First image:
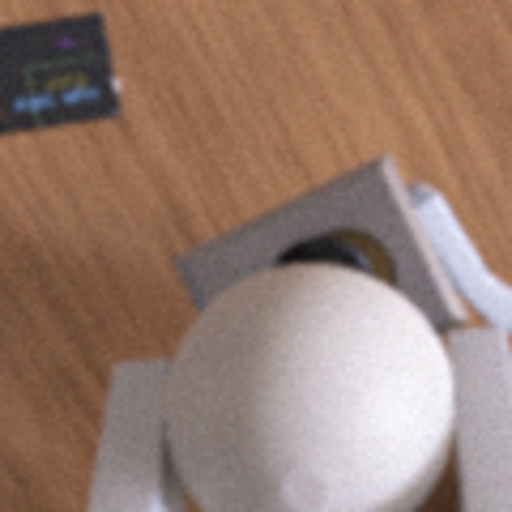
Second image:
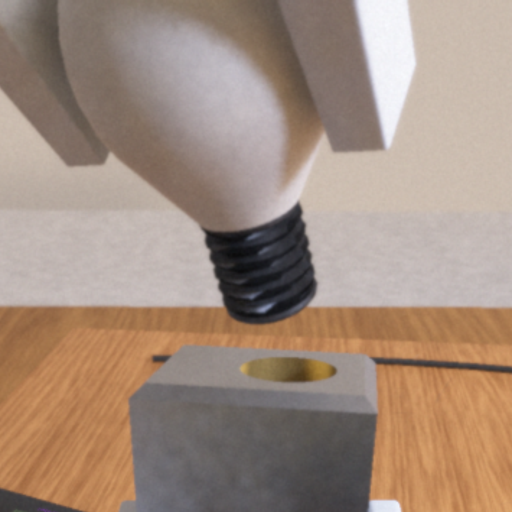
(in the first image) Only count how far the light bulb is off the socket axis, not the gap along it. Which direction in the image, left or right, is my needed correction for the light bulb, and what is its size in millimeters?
Right, 3.1 mm

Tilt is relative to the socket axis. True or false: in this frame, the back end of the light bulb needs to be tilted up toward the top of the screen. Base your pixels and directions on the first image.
True
